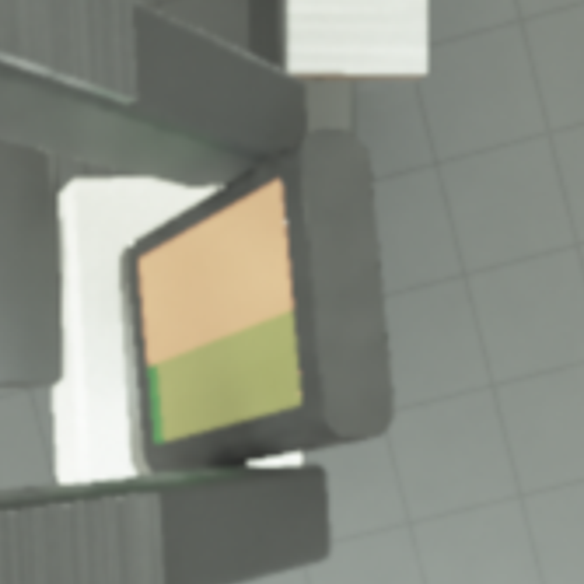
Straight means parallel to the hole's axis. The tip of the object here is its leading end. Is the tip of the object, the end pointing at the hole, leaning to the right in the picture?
No

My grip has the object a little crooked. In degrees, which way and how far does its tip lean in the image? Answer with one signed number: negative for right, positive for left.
11°

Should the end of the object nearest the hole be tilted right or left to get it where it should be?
right

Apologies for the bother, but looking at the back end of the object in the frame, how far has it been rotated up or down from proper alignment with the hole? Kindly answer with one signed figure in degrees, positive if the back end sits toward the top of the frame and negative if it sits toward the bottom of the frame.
+6°

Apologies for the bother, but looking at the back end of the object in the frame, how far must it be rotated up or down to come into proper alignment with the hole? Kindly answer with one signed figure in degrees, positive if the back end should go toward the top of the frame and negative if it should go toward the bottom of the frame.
-6°

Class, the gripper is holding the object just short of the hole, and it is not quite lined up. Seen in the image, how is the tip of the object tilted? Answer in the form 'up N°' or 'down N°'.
down 6°
